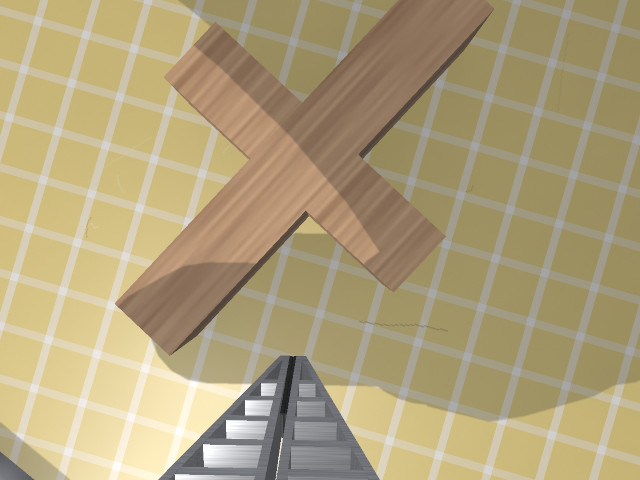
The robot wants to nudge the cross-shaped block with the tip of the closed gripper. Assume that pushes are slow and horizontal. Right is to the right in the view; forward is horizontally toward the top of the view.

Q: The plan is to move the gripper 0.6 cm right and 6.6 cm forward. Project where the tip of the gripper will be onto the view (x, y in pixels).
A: [309, 173]

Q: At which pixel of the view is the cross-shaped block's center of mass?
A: [306, 164]

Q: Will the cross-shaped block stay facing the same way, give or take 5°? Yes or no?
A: Yes

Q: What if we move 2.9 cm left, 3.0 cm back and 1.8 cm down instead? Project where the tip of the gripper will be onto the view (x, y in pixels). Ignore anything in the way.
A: [222, 428]

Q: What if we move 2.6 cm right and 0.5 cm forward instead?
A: [369, 350]

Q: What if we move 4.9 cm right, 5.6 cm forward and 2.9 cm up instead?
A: [464, 194]

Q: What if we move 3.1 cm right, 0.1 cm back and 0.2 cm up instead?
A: [384, 370]
